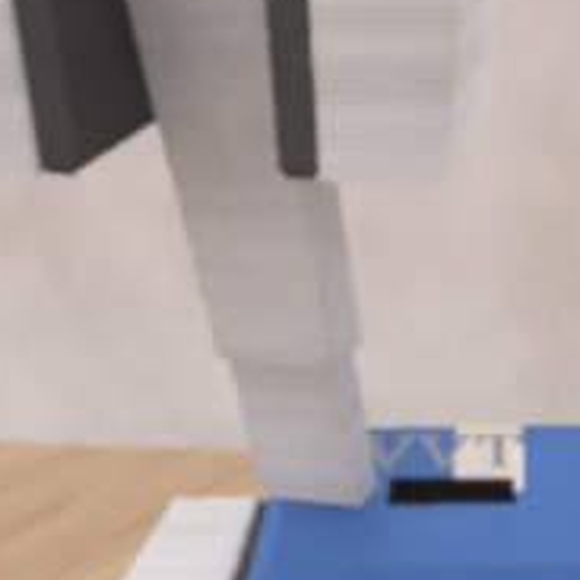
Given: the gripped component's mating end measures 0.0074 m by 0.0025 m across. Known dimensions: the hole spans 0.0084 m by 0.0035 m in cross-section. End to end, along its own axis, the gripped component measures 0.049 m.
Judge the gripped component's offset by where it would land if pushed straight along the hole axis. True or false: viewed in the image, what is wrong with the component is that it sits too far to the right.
False

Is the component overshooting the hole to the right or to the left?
left

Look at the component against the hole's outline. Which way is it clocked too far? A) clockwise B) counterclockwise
A

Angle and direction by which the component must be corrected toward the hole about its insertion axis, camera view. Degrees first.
21° counterclockwise

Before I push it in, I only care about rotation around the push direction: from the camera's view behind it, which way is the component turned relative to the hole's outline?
Clockwise

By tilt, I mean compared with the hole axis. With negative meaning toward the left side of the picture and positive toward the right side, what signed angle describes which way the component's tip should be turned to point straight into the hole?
-5°

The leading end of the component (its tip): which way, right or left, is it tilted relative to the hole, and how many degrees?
Right, 5°
